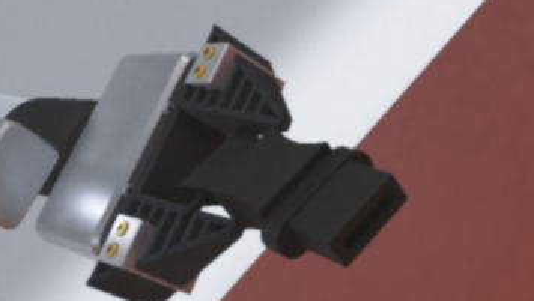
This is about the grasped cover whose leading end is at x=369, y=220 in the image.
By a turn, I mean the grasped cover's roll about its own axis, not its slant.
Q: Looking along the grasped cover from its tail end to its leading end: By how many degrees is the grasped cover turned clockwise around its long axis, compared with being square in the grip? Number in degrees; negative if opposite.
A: -19.8

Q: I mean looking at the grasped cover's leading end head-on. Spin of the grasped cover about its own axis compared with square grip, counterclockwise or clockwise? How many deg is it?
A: 19.8° clockwise

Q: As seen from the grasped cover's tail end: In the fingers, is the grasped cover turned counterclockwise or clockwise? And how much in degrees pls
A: 19.8° counterclockwise
